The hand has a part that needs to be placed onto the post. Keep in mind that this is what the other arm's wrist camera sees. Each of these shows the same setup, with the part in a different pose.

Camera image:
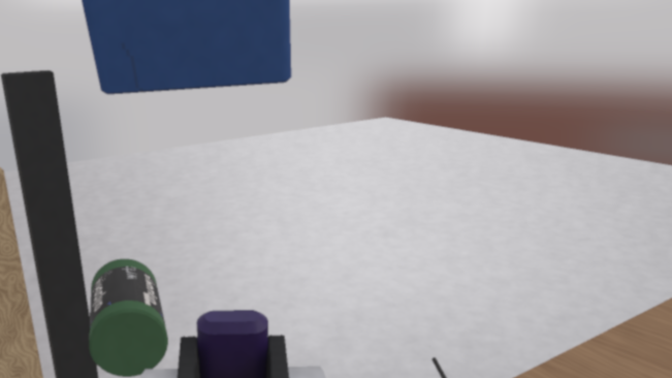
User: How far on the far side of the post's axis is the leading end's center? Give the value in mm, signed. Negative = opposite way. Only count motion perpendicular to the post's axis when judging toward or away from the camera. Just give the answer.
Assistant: 0
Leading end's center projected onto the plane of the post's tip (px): (210, 314)

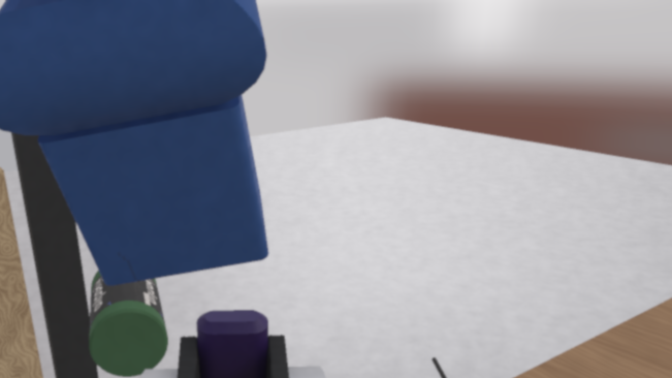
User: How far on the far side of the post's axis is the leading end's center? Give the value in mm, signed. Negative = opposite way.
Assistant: -3
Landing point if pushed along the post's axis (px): (193, 335)

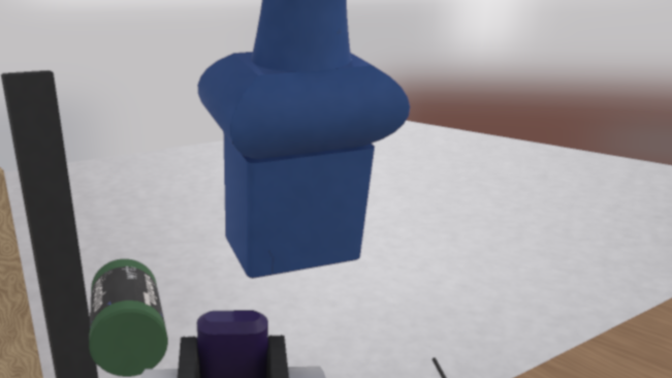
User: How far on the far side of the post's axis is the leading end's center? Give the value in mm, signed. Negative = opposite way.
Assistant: 14
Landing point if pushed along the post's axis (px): (290, 250)

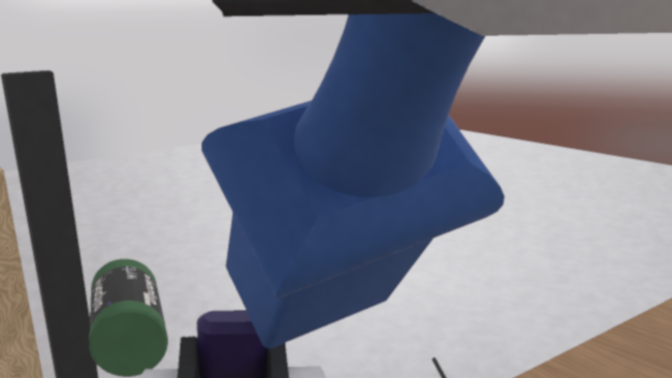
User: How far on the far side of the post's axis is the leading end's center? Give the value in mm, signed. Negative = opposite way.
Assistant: 0
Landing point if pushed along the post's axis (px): (304, 315)

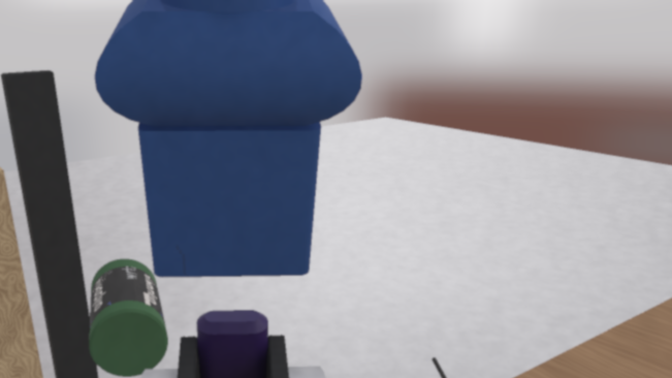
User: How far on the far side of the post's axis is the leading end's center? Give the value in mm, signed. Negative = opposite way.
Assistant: 0
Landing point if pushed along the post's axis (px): (232, 315)
